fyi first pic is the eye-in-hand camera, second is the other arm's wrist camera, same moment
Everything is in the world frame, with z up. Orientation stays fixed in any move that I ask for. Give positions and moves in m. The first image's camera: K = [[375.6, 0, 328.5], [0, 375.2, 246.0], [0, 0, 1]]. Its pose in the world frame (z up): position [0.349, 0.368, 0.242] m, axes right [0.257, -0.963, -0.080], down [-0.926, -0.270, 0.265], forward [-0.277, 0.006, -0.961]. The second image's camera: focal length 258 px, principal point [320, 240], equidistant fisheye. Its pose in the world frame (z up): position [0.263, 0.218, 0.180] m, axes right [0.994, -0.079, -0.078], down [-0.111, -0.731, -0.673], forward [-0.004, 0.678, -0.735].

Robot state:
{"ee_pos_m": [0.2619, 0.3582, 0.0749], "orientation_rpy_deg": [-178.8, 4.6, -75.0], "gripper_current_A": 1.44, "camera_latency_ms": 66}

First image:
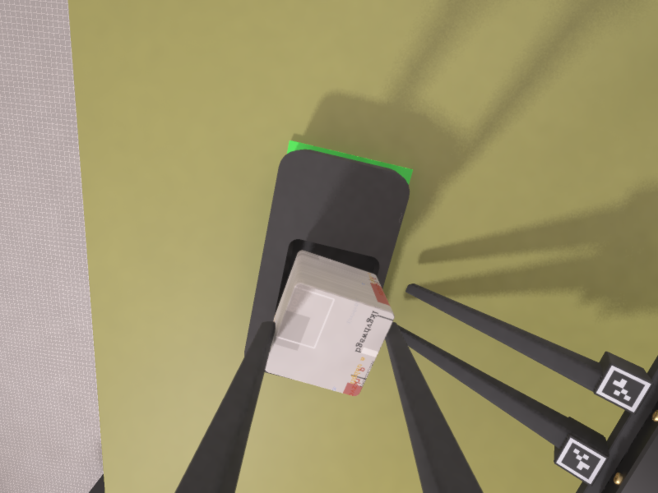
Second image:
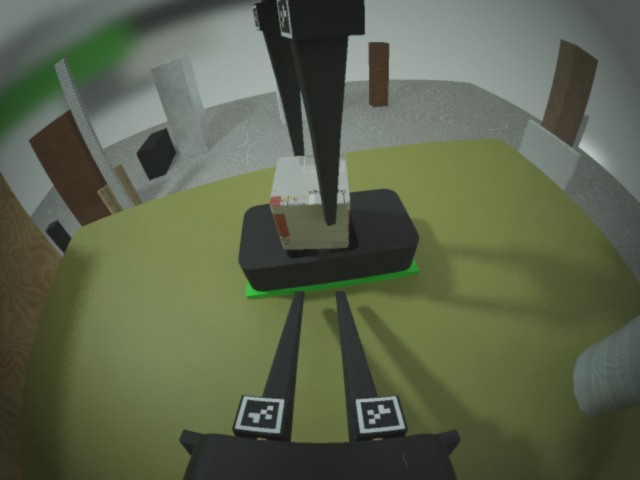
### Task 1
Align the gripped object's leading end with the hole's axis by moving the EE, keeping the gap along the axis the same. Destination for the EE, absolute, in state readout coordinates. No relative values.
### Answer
[0.2644, 0.3588, 0.0749]
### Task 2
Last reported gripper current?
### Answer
1.44 A
